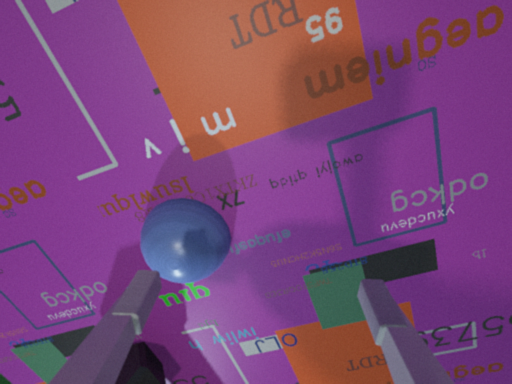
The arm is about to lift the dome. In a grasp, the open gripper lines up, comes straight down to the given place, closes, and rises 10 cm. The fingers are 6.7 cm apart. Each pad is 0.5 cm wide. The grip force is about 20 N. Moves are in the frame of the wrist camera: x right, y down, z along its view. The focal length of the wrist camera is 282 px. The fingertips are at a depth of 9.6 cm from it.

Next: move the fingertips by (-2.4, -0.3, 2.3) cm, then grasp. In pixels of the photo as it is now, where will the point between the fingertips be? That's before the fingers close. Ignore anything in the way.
(200, 257)

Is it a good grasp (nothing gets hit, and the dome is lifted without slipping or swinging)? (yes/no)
no
